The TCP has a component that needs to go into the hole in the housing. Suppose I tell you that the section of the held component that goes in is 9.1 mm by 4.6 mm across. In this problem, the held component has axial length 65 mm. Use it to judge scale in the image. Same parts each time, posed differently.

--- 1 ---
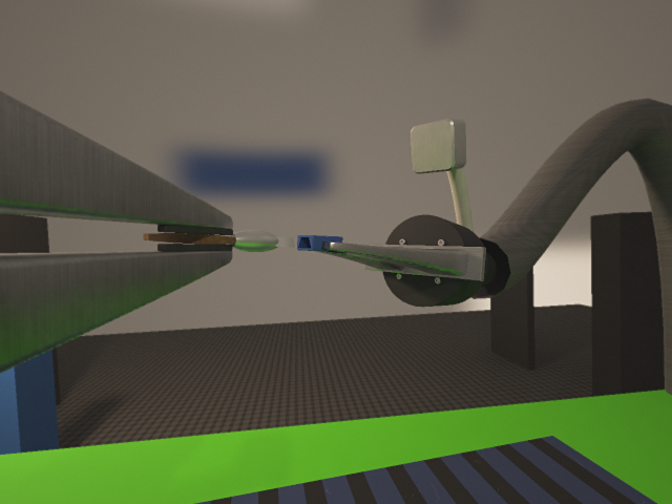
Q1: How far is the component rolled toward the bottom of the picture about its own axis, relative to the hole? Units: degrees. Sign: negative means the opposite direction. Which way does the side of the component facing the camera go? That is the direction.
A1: 0

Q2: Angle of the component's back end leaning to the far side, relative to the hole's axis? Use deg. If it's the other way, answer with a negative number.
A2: 0

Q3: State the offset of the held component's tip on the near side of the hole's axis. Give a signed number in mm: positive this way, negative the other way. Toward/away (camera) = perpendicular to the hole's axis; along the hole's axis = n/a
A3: 0
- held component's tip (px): (289, 242)
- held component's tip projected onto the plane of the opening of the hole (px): (304, 242)
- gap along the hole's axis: 10 mm

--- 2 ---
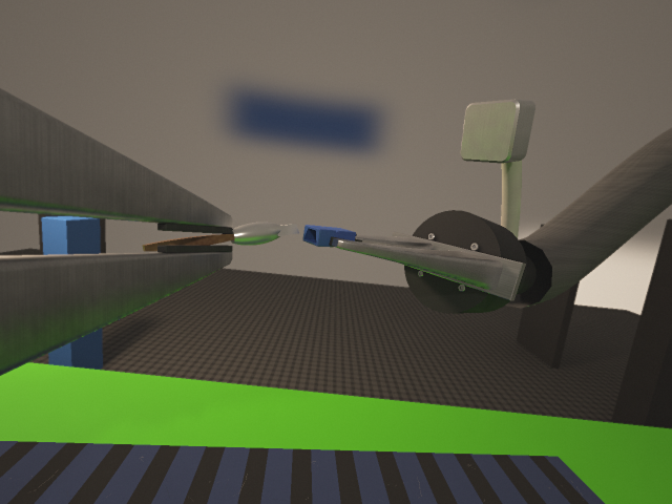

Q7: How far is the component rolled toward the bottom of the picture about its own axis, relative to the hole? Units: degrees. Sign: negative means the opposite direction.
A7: -11

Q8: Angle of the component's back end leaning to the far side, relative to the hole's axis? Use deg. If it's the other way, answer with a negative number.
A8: 2

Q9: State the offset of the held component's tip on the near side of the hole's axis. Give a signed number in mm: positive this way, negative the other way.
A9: -11
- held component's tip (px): (294, 228)
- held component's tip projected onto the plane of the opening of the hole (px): (298, 229)
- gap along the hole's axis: 2 mm

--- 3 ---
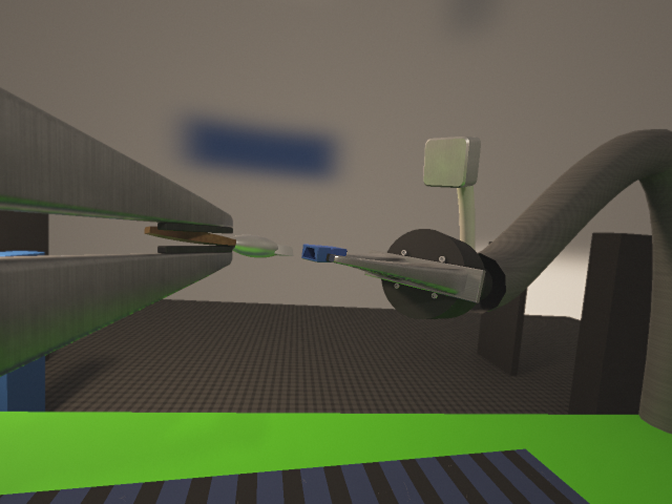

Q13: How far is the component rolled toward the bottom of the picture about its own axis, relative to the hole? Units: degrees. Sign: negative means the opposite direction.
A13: -10

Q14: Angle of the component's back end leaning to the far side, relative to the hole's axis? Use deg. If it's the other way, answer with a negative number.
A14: 0

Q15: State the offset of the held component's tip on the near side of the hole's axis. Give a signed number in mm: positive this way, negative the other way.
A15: 0
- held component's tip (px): (288, 251)
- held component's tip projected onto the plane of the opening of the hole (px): (309, 252)
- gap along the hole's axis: 14 mm

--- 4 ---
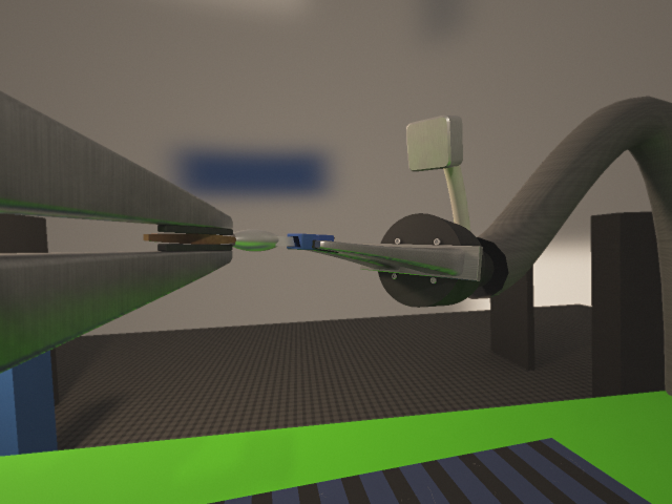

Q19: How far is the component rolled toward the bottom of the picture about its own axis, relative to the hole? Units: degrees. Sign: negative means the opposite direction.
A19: 0

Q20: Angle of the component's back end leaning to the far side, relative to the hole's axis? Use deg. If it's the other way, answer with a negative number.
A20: 0

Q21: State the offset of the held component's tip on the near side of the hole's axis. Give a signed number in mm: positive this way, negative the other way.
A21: 0
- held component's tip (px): (289, 241)
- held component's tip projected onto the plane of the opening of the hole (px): (294, 241)
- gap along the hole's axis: 3 mm

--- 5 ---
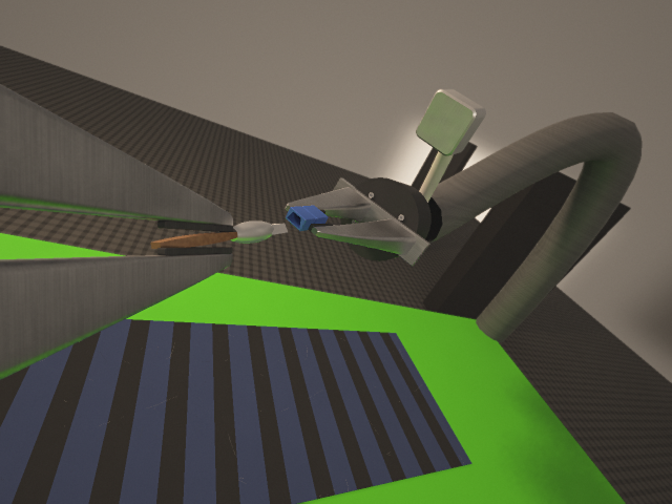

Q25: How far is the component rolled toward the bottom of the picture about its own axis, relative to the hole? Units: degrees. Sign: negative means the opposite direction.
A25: -37

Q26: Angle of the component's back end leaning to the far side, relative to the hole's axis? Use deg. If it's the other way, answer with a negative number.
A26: 0

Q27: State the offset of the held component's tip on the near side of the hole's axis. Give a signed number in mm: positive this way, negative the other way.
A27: 3
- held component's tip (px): (281, 227)
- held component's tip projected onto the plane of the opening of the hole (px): (299, 225)
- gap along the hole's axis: 15 mm

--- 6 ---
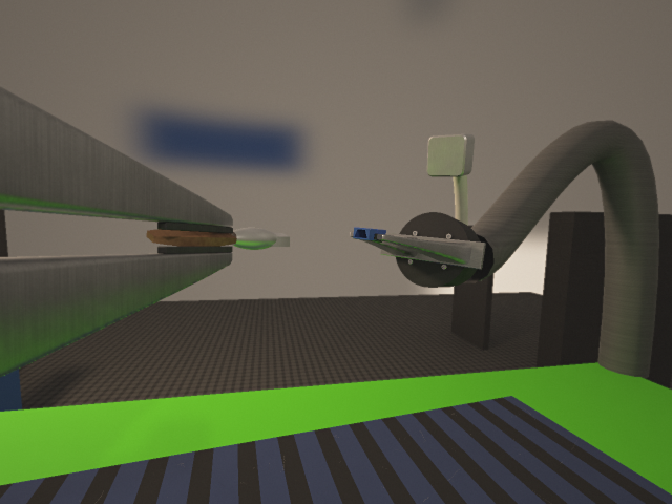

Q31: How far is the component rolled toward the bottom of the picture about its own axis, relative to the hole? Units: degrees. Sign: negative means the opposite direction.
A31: 15

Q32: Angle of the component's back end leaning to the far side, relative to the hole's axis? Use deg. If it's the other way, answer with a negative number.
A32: -1

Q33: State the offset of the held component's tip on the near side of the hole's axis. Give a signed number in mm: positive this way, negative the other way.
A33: 0
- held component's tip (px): (285, 239)
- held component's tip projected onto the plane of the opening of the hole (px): (360, 241)
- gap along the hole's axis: 68 mm
